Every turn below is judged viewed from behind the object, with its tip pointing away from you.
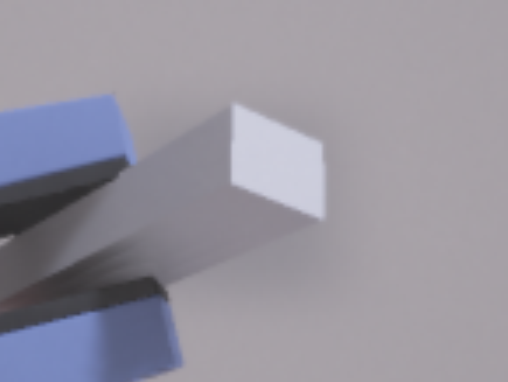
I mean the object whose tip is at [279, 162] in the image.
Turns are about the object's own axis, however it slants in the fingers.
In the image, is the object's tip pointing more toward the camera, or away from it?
Toward

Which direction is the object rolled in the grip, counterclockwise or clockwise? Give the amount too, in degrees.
Counterclockwise, 22 degrees
